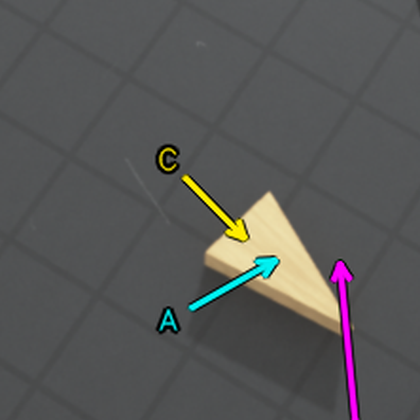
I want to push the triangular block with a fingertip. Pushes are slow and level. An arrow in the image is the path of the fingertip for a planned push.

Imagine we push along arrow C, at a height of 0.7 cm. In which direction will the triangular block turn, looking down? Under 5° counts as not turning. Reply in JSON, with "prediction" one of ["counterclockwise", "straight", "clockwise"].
{"prediction": "straight"}
